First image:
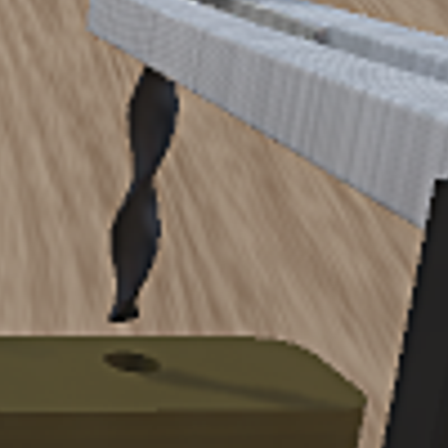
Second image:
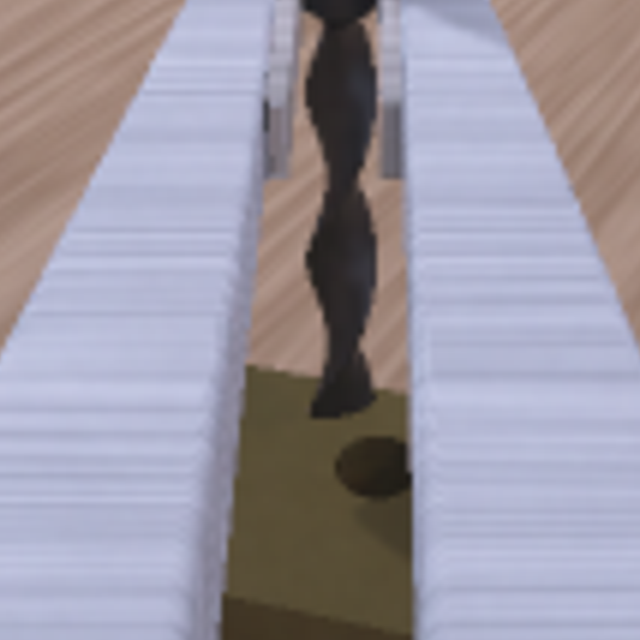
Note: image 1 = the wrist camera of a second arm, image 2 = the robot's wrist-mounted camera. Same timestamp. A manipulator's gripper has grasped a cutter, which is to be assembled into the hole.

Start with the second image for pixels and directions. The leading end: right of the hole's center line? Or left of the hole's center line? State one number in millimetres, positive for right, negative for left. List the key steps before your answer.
Leading end at [342, 405], hole at [378, 466]
Gap along the axis ≈ 6.3 mm
Pushed straight in, it lands at [342, 470]
Its miss has a component of 35.5 px left
Scale that way ≈ 11.85 px/mm
Offset = 35.5 / 11.85 = 3.0 mm
Final answer: -3.0
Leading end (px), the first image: [123, 317]
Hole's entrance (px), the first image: [132, 362]
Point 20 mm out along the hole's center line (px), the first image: [157, 205]
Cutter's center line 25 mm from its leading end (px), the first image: [152, 114]
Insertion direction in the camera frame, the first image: [-0.11, 0.92, 0.37]
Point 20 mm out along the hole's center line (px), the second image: [378, 256]
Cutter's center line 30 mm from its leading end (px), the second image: [340, 74]
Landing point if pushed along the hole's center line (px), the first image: [115, 366]
